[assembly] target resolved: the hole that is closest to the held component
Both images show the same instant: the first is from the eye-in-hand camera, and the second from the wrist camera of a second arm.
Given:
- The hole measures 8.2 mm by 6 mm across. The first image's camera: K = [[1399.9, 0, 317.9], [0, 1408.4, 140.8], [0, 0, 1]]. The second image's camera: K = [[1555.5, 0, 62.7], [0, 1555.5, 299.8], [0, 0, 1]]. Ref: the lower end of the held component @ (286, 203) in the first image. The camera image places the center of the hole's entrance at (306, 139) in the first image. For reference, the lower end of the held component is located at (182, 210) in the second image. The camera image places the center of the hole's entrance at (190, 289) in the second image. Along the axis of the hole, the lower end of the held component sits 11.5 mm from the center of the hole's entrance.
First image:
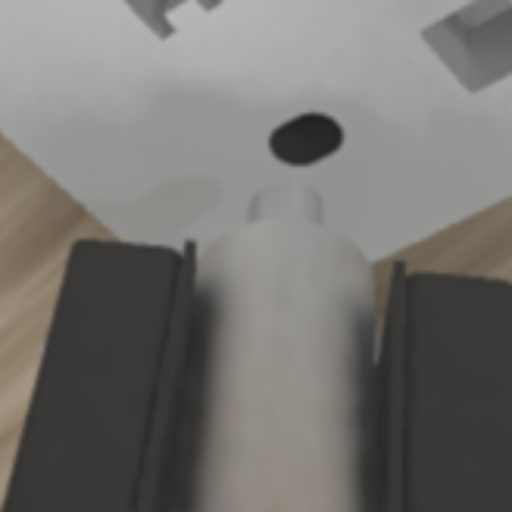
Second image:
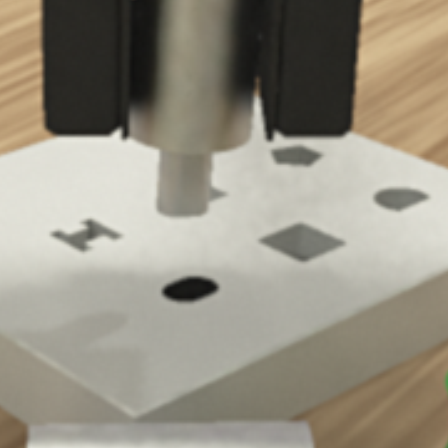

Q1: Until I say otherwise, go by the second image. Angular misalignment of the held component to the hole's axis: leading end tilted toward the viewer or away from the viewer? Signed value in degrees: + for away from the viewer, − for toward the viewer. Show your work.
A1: If it were straight, the held component would be seen about 65° from end-on
It's seen about 67° from end-on
Its back end leans 67 - 65 = 2° away from the viewer, so its leading end points toward the viewer
Answer: -2

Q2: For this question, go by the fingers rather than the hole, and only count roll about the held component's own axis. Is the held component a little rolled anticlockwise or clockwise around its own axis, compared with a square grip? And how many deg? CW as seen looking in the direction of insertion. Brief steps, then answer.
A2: Across its leading end, its midline runs from (156, 211) to (207, 208)
Square in the fingers, that would run from (155, 208) to (208, 211)
So it's rolled about 17° anticlockwise
Answer: 17 degrees anticlockwise

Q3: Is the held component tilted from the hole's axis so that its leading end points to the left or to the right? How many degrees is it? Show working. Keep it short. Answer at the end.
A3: Leading end at (182, 210)
20 mm back along its center line: (192, 69)
If it were straight, that would be at (184, 71)
The difference has a component of 8.2 px to the right
At about 7.69 px/mm, that's 8.2 / 7.69 = 1.1 mm
Its back end leans asin(1.1 / 20) = 3° that way, so its leading end points to the left
Answer: 3 degrees left

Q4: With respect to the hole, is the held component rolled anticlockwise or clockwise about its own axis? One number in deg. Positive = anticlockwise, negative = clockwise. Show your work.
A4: Across its leading end, its midline runs from (156, 211) to (207, 208)
Matched to the hole, that would run from (162, 216) to (201, 204)
So it's rolled about 25° clockwise
Answer: -25

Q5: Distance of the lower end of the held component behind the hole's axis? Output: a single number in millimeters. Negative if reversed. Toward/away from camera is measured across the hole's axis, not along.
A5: 1.4

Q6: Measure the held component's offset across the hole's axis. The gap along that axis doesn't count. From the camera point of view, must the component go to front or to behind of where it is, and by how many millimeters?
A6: To front, 1.4 mm
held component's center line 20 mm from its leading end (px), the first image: (280, 354)
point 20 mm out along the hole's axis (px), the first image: (291, 277)
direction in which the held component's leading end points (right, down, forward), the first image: [0.01, -0.63, 0.78]
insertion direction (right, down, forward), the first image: [0.06, -0.65, 0.76]
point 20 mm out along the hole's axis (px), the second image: (192, 156)
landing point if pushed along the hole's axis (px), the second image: (180, 284)
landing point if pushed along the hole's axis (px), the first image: (295, 128)

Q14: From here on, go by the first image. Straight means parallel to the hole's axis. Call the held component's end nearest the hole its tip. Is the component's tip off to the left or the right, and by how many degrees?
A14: The left, 3°

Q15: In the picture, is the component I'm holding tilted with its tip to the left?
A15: Yes
